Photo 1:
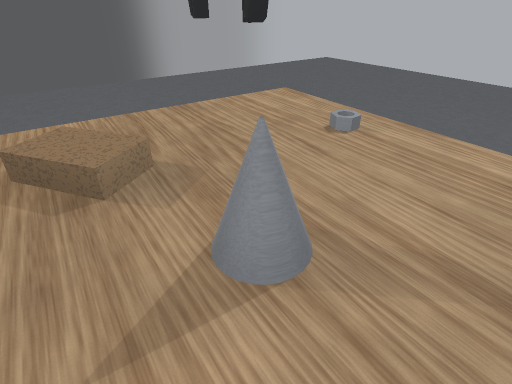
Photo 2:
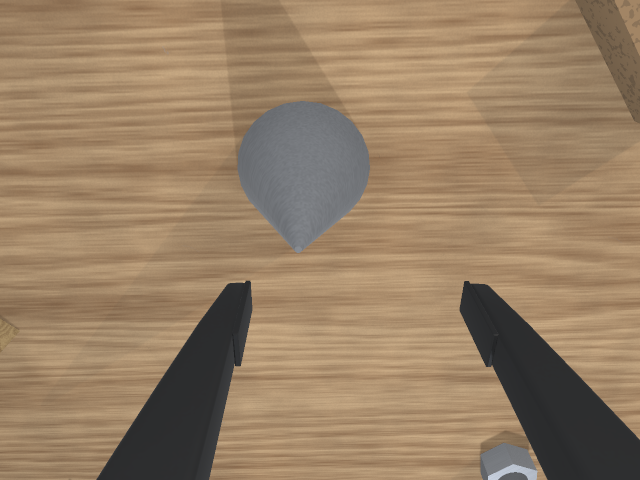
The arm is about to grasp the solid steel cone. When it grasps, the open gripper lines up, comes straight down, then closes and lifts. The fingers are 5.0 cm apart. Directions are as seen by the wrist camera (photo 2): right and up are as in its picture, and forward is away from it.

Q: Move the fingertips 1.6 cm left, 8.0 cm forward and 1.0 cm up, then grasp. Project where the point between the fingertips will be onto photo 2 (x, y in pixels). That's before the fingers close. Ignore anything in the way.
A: (301, 247)

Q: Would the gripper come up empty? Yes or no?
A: Yes
